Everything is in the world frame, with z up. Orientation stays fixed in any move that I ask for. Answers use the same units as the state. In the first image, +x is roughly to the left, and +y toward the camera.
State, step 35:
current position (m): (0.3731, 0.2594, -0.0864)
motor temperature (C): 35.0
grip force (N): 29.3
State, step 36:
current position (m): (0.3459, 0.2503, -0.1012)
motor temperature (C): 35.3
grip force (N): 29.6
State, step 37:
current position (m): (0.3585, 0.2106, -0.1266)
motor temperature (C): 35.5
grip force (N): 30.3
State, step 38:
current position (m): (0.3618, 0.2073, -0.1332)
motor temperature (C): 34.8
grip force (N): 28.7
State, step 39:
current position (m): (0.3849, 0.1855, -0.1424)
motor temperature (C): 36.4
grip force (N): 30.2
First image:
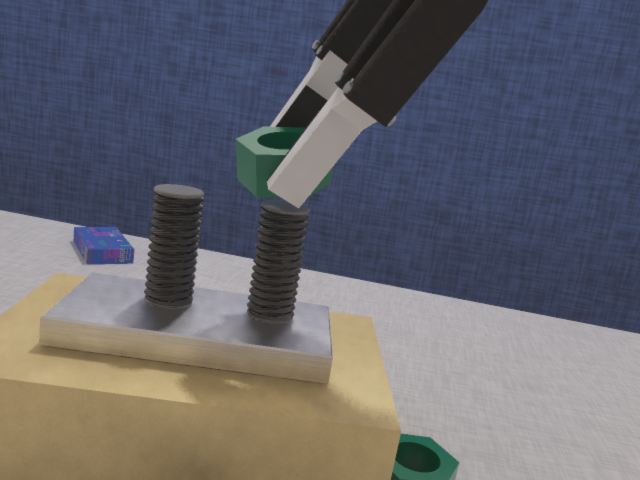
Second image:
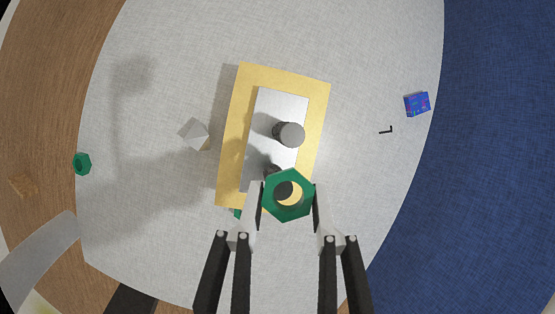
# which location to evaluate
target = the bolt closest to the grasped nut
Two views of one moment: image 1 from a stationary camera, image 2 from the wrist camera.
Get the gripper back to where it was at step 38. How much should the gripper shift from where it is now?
(-0.0231, 0.0218, 0.0092)
